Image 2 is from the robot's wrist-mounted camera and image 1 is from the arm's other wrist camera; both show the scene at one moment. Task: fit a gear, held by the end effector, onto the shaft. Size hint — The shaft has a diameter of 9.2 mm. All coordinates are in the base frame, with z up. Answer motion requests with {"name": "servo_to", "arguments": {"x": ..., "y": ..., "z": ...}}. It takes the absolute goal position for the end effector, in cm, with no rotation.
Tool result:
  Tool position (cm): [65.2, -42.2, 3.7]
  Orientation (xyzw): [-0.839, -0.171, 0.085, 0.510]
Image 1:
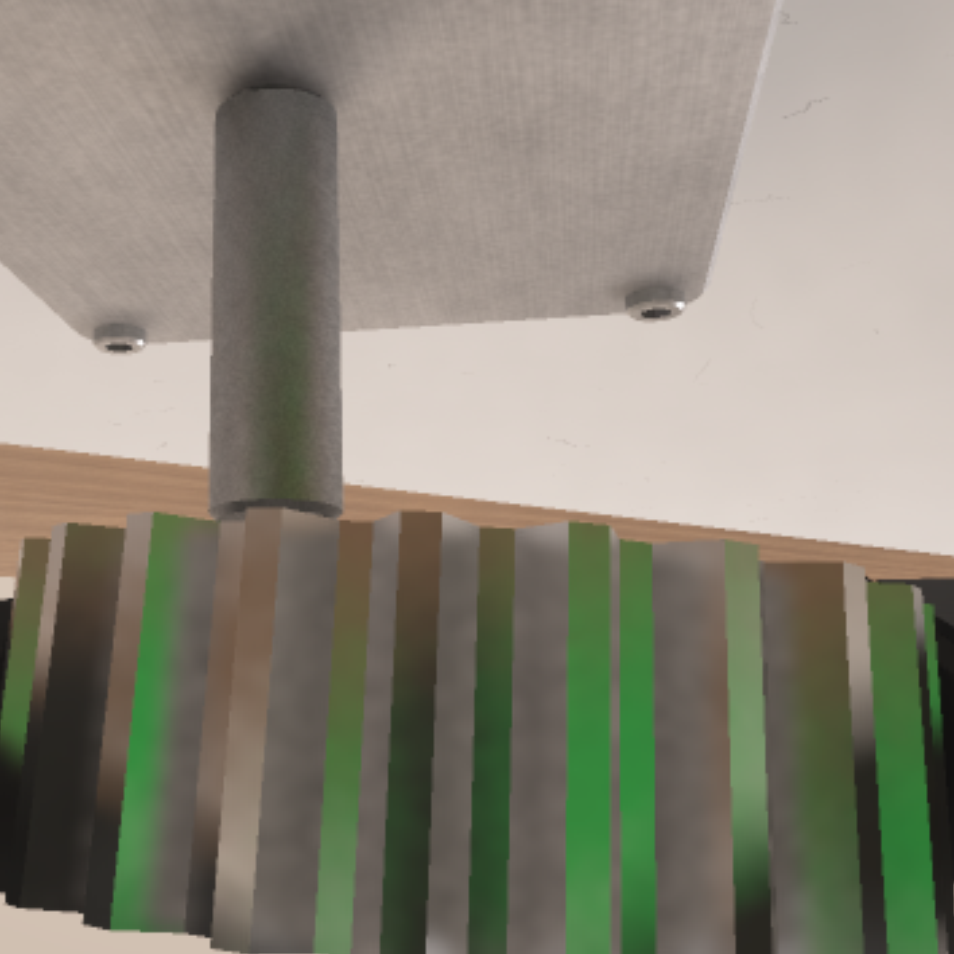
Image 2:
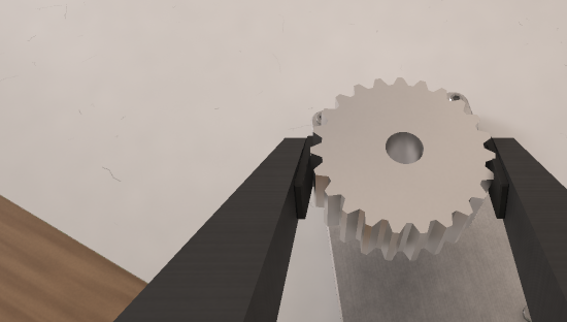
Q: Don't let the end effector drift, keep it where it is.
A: {"name": "servo_to", "arguments": {"x": 65.2, "y": -42.2, "z": 3.7}}
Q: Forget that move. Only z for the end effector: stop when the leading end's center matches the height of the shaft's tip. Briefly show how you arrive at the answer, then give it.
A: Now at [65.2, -42.2, 3.7]
Move by [0.0, 0.0, -0.6]
x: 65.2 + 0.0 = 65.2
y: -42.2 + 0.0 = -42.2
z: 3.7 - 0.6 = 3.1
=> {"name": "servo_to", "arguments": {"x": 65.2, "y": -42.2, "z": 3.1}}
